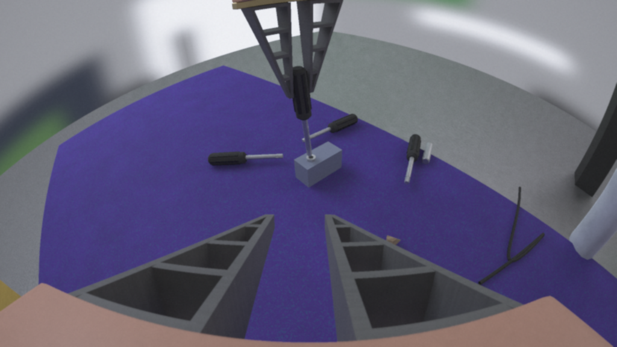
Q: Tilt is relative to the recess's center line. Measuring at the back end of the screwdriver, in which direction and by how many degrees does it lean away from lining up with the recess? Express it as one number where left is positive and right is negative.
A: +4°
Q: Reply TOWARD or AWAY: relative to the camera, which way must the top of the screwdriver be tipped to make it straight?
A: AWAY
